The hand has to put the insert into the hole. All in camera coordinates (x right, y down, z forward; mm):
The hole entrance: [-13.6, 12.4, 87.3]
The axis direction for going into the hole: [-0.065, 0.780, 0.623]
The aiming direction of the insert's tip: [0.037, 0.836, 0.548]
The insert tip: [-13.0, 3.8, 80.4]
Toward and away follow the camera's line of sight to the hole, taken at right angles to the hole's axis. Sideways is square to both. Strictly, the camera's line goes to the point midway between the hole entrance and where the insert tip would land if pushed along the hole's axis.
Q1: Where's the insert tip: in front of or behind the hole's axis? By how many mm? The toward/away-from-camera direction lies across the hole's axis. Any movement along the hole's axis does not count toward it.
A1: 0.0 mm

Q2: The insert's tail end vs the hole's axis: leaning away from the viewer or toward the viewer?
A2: away

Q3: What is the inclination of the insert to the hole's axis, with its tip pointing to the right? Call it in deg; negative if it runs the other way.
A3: 4.9
